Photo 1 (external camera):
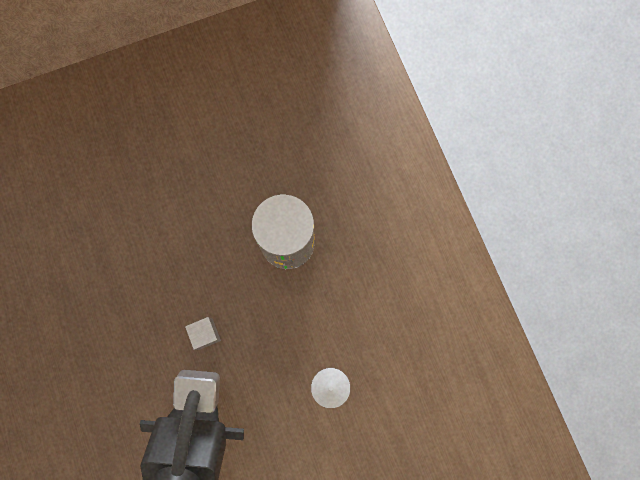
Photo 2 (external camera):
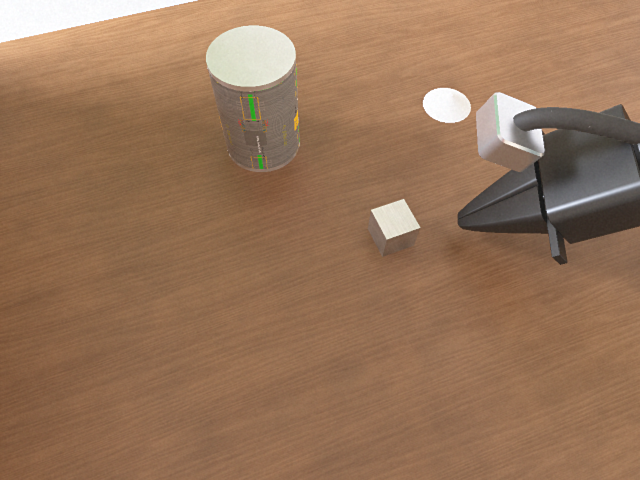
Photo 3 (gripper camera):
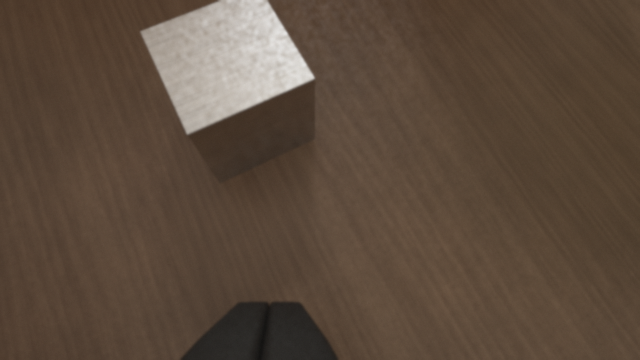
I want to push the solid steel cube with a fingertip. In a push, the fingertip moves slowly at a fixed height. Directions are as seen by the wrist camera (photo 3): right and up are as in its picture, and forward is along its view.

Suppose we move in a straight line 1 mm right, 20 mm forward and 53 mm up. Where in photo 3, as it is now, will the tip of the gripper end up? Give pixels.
(282, 89)

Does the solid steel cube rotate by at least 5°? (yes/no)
yes

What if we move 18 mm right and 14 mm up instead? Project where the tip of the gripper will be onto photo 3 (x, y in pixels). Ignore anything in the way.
(354, 245)

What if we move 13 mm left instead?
(209, 312)

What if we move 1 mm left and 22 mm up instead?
(265, 209)
